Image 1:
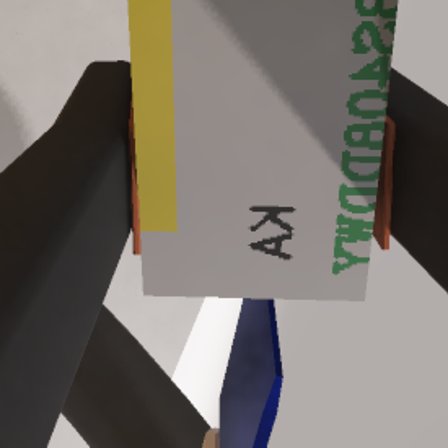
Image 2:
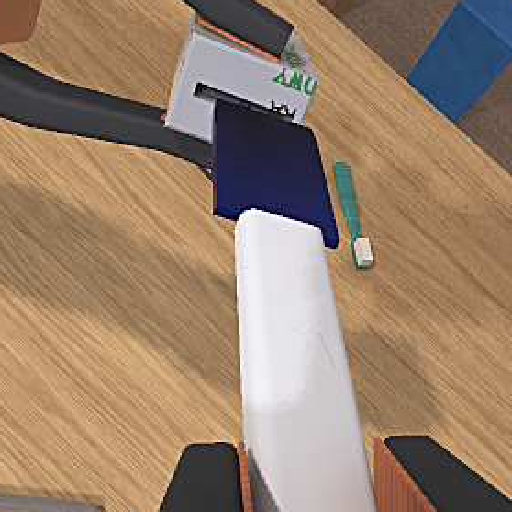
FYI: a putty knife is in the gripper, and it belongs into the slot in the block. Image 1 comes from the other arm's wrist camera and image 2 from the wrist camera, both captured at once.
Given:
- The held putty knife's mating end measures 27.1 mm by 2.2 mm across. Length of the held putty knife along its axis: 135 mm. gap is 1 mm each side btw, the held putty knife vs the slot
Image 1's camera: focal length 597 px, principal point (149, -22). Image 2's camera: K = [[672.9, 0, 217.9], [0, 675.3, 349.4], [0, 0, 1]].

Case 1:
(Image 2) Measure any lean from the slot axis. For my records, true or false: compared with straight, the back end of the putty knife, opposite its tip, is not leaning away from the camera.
False
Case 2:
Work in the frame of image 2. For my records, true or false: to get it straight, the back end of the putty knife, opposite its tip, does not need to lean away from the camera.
True
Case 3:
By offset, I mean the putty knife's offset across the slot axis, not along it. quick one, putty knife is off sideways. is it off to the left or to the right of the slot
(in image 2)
to the right
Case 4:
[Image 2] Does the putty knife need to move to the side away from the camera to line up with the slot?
Yes
